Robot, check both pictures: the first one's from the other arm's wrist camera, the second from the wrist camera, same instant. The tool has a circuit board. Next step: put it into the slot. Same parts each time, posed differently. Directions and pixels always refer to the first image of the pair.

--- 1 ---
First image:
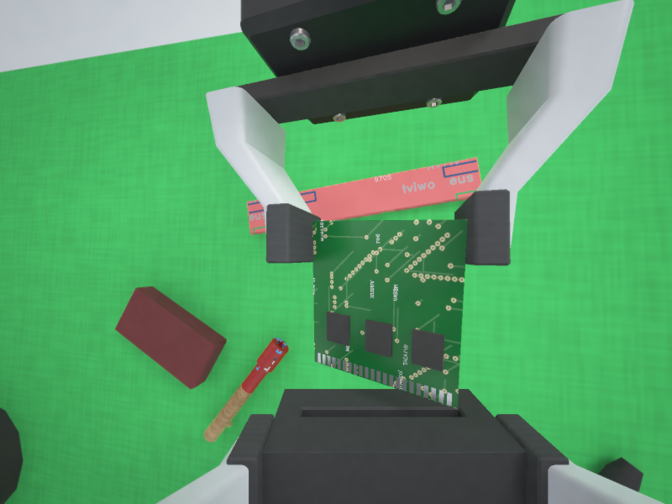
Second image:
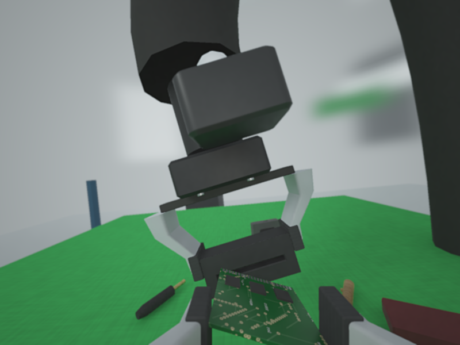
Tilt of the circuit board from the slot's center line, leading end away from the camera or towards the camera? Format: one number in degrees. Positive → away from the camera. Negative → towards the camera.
5
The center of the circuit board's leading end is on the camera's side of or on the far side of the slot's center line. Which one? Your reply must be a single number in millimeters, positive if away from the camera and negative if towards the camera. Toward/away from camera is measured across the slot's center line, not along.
3.5
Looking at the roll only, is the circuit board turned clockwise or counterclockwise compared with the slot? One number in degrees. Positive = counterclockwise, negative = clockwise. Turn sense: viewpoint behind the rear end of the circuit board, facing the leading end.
-30
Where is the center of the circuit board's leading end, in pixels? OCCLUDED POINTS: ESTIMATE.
(376, 380)
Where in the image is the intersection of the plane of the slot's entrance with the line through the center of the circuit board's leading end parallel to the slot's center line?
(376, 403)

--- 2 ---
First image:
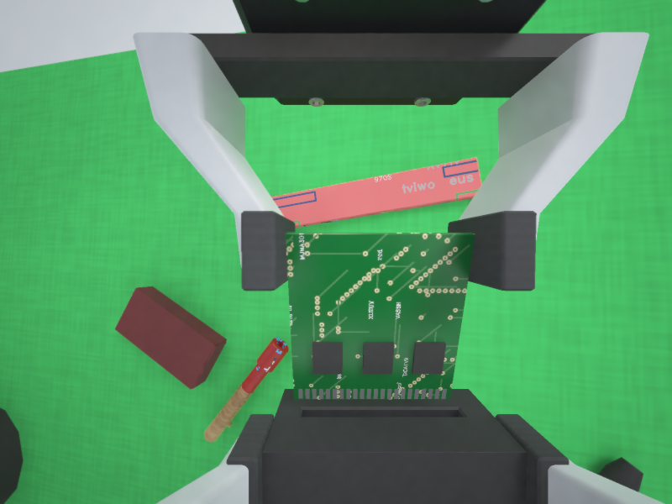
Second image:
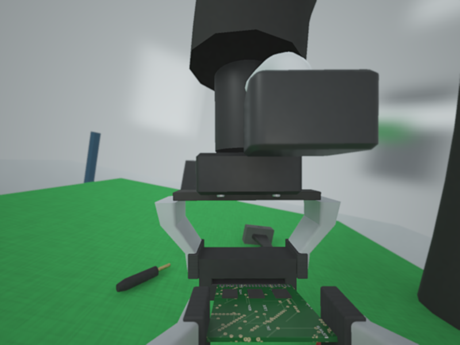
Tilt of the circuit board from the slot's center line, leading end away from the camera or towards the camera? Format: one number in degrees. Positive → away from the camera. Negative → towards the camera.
14
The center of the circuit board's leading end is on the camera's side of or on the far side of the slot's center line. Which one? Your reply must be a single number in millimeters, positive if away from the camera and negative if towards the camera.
-0.6
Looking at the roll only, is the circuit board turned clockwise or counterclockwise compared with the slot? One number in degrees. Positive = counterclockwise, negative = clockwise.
0
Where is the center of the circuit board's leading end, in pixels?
(371, 397)
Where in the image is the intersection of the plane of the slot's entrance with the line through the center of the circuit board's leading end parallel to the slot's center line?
(371, 411)
